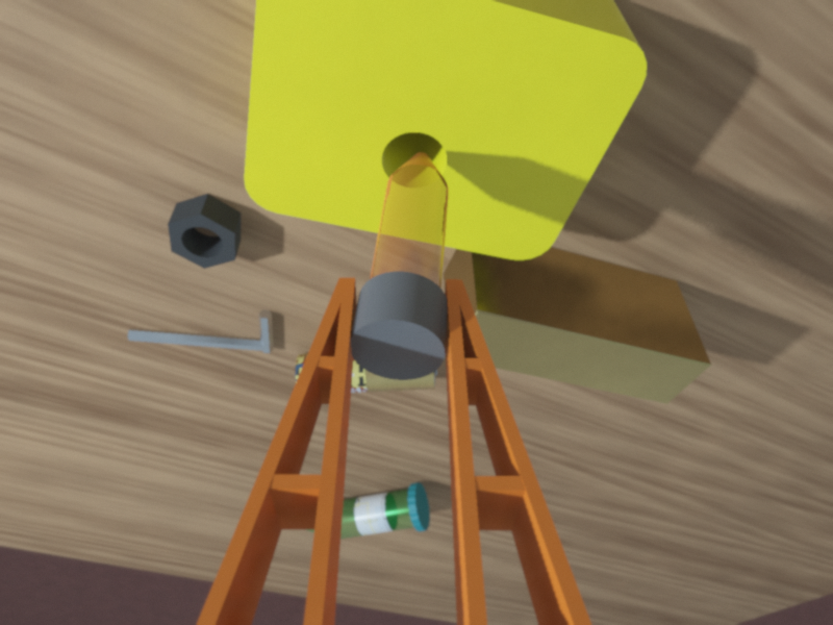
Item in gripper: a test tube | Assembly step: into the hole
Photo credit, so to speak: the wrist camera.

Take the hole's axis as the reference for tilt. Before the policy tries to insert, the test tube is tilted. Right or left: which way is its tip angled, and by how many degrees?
Right, 5 degrees
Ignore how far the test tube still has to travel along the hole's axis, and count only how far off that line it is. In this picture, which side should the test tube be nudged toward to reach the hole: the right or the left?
It should be nudged toward the left.
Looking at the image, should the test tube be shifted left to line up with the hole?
Yes
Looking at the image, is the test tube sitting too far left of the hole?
No
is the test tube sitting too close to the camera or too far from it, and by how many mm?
too close to the camera, 4.8 mm
